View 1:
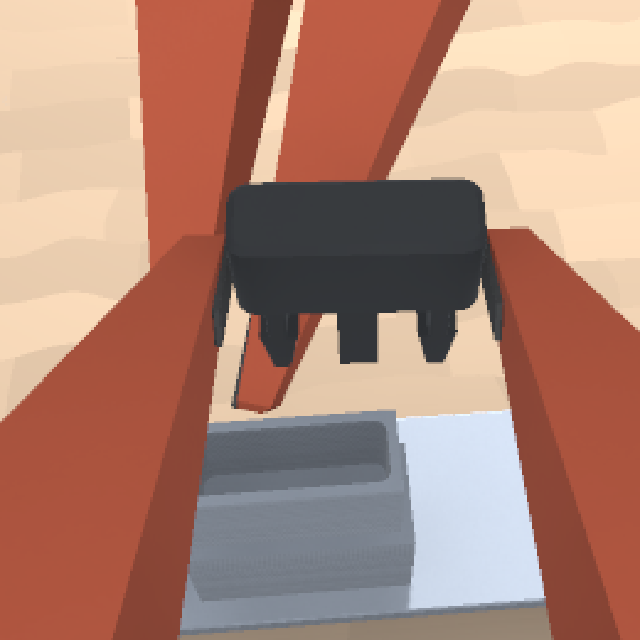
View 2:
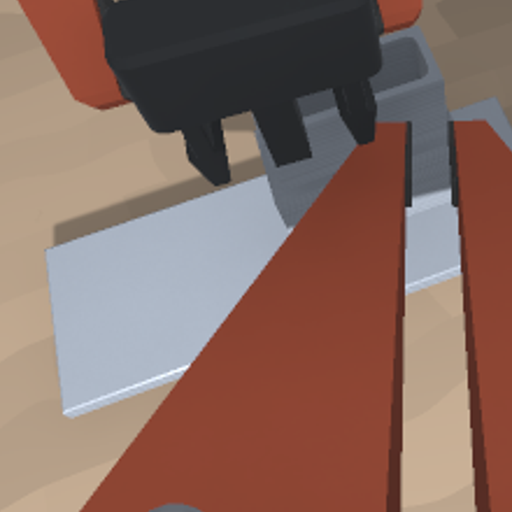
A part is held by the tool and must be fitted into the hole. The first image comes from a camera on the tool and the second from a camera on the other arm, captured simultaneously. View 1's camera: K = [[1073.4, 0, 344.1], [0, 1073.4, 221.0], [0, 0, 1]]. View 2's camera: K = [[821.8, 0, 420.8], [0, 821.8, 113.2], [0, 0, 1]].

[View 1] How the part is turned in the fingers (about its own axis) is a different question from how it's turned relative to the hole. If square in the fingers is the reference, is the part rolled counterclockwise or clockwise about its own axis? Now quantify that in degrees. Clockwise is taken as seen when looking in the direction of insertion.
0°
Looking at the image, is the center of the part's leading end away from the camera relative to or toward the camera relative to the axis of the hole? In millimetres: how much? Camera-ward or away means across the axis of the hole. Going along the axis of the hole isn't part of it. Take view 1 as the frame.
away, 13.6 mm
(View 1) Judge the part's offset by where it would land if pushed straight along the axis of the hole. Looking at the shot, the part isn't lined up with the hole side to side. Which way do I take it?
Left
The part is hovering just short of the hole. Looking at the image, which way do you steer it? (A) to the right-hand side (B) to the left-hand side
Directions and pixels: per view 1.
B
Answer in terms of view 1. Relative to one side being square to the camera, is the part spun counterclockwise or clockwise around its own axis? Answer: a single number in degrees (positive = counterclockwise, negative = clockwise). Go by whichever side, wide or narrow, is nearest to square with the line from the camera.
0
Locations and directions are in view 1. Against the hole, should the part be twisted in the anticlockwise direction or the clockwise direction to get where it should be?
anticlockwise
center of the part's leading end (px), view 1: (358, 340)
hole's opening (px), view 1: (289, 457)
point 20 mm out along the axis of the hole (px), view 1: (279, 398)
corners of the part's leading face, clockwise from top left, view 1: (274, 318), (441, 315), (444, 363), (272, 366)
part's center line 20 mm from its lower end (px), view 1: (356, 268)
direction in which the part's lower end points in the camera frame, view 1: [0.02, 0.56, 0.83]
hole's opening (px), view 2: (342, 80)
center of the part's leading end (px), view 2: (290, 142)
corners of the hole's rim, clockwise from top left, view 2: (253, 85), (413, 33), (432, 74), (266, 129)
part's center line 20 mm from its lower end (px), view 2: (259, 64)
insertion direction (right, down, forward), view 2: [0.07, 0.54, 0.84]
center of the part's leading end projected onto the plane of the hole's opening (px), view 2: (300, 168)
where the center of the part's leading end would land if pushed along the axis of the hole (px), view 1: (358, 365)
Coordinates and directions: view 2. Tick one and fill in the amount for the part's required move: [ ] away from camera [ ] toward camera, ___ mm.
Away from camera, 14.1 mm
